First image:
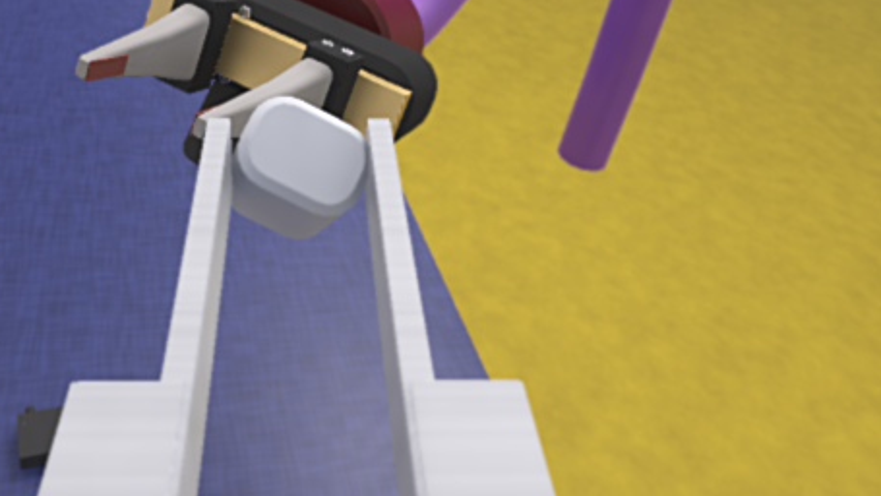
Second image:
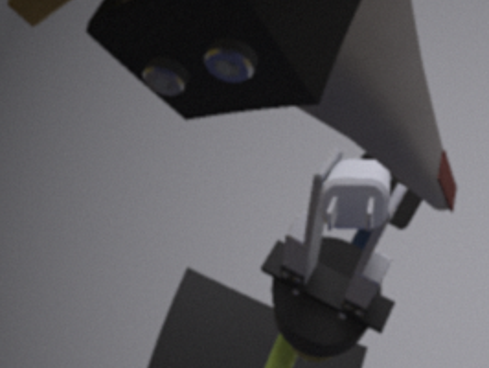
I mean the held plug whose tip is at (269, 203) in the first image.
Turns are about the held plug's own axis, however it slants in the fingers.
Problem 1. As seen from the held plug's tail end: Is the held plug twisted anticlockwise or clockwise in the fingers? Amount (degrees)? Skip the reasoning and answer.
Clockwise, 25.0°
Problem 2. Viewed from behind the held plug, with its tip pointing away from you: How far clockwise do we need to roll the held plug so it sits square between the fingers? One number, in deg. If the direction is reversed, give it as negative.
-25.0
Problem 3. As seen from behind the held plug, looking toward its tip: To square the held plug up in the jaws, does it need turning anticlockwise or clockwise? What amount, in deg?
Anticlockwise, 25.0°
